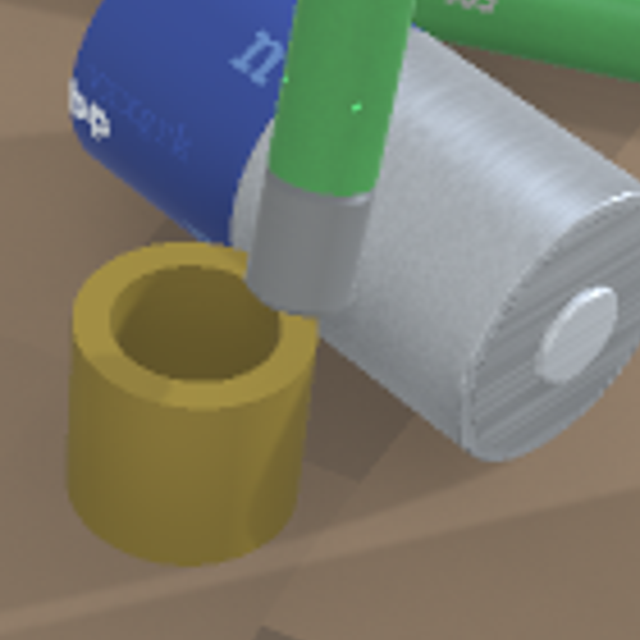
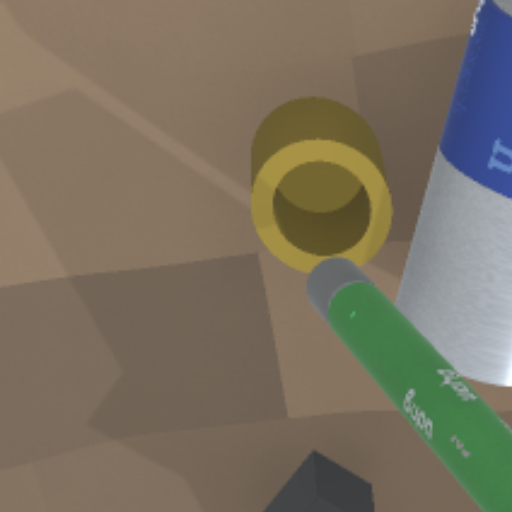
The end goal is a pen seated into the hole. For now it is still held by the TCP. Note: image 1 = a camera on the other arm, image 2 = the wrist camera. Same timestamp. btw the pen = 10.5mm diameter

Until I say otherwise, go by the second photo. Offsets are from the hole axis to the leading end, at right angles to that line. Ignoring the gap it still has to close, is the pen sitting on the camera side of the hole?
No
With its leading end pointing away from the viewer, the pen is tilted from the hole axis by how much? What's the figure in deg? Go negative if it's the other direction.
2
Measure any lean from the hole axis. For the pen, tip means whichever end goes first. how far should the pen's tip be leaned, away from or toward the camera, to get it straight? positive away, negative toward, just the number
-2°
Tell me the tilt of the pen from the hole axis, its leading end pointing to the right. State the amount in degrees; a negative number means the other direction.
-16
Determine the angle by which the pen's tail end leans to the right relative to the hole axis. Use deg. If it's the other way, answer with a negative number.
16
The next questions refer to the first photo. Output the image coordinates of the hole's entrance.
(195, 322)
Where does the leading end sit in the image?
(297, 295)
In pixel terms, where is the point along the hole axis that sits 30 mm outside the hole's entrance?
(215, 78)
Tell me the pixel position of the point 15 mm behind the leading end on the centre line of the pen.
(325, 153)
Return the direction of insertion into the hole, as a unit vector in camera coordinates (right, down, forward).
[-0.11, 0.70, 0.70]
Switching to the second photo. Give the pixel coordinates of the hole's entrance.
(322, 209)
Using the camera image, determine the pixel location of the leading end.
(333, 284)
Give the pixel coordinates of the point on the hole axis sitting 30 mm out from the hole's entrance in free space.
(329, 282)
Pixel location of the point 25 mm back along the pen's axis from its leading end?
(382, 339)
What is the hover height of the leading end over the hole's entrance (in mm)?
8.3
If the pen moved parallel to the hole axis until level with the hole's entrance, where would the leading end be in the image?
(331, 265)
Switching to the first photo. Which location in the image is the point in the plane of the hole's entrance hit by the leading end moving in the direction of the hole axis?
(290, 358)
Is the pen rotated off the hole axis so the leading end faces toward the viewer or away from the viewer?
Toward
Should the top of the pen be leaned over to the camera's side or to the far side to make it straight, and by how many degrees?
To the camera's side, 15 degrees.
